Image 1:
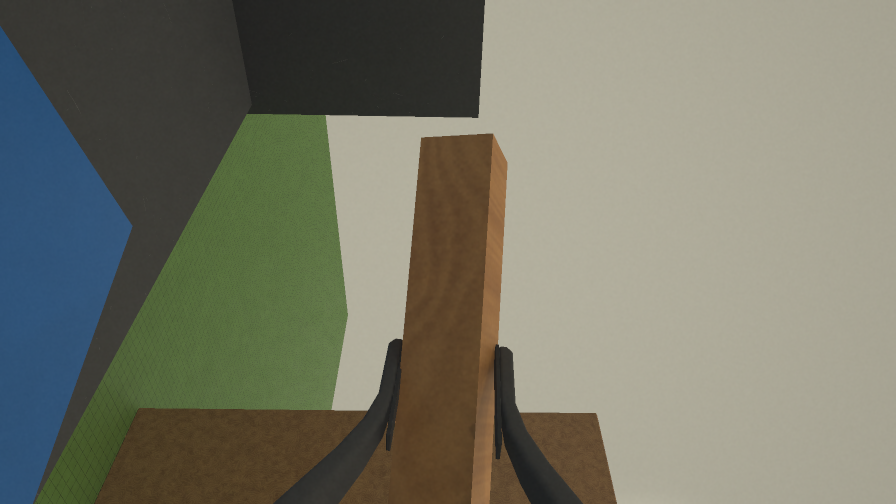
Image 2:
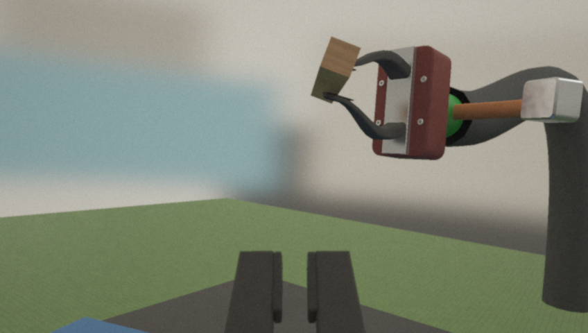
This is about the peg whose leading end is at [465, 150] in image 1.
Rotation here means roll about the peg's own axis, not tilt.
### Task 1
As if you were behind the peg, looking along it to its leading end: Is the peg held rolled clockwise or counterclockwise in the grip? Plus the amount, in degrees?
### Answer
counterclockwise, 16°
